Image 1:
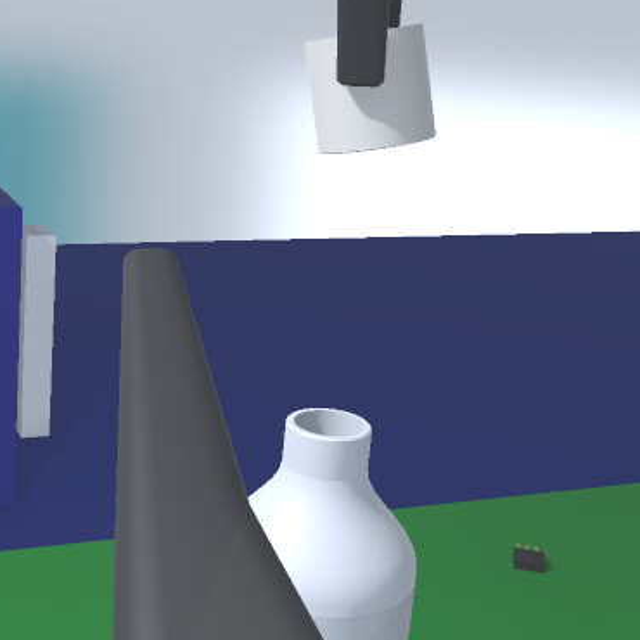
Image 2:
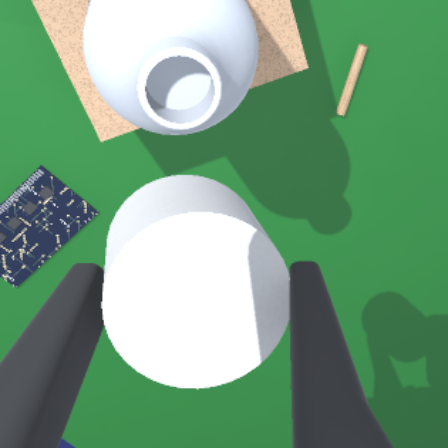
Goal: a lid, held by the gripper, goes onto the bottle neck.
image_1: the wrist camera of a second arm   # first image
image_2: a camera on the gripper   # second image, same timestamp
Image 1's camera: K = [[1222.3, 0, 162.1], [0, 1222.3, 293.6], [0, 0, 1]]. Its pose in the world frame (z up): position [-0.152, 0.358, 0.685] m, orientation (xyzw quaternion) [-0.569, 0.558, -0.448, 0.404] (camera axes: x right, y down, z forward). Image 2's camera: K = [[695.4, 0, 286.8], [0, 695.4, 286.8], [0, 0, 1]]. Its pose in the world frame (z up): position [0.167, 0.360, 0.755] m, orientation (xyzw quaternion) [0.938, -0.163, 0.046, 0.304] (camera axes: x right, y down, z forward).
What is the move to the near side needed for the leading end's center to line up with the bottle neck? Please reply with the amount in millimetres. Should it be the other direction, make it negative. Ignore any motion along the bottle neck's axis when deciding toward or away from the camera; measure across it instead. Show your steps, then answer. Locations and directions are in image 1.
Image 1: leading end at (376, 144), bottle neck at (329, 423)
Image 2: leading end at (185, 250), bottle neck at (180, 90)
Let g be the gap along the axis, d the offset away from image 1's camera, and s the offset to the right in image 1
s ≈ 4.7 mm
In image 1 it looks 70.1 mm out along the axis: 0.93 g + 0.36 d = 70.1
In image 2 it looks -4.5 mm across the axis (right is positive): 1.0 d - 0.01 s = -4.5
Solving: g = 77.1 mm, d = -4.5 mm
Answer: -4.5
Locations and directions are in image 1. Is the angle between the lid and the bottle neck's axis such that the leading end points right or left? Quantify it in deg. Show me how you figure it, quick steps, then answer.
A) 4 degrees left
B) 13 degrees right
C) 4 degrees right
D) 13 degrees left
Leading end at (376, 144)
10 mm back along its center line: (371, 104)
If it were straight, that would be at (381, 104)
The difference has a component of 9.2 px left
At about 4.09 px/mm, that's 9.2 / 4.09 = 2.2 mm
Its rear end leans asin(2.2 / 10) = 13° that way, so its leading end points right
Answer: B
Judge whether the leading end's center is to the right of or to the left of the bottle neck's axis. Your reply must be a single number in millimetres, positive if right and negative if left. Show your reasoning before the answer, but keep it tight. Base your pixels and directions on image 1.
Leading end at (376, 144), bottle neck at (329, 423)
Gap along the axis ≈ 76.9 mm
Pushed straight on, it lands at (346, 431)
Its miss has a component of 17.8 px right
Scale that way ≈ 3.77 px/mm
Offset = 17.8 / 3.77 = 4.7 mm
Answer: 4.7
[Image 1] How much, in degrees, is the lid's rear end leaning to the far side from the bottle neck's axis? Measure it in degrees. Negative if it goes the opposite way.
3
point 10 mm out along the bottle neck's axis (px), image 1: (332, 388)
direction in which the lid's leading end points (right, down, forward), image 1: [0.15, 0.97, 0.18]
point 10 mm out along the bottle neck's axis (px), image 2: (182, 102)
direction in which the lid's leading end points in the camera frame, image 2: [-0.21, -0.35, 0.91]
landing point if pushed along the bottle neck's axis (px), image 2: (167, 109)
